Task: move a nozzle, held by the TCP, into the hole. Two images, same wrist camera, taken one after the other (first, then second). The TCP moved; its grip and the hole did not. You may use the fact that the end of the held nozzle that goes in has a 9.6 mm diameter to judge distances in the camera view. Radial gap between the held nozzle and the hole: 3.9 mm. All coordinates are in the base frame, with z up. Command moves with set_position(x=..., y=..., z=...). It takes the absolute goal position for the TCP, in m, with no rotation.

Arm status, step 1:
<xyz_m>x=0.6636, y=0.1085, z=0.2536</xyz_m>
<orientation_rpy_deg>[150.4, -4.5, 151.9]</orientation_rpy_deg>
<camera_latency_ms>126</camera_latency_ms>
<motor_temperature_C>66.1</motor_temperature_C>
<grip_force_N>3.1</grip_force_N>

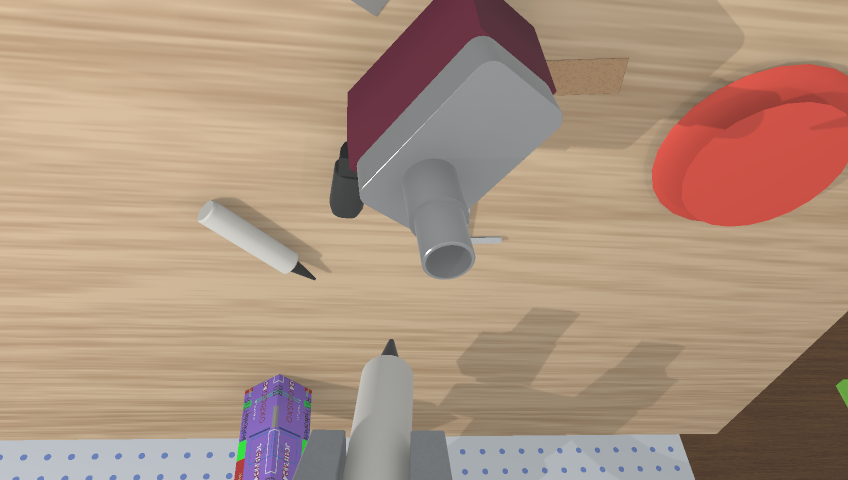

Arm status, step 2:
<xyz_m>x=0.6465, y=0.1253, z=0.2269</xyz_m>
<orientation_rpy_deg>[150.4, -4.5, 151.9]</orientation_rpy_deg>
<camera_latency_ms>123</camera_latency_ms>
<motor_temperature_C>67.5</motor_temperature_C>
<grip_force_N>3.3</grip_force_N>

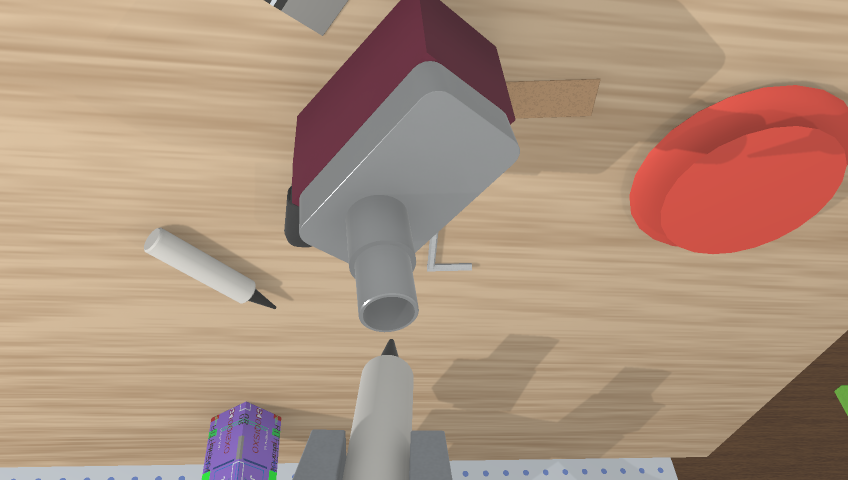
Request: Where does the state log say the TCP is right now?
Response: x=0.6465, y=0.1253, z=0.2269
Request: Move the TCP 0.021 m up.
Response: set_position(x=0.6465, y=0.1253, z=0.2479)
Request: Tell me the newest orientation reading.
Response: [150.4, -4.5, 151.9]
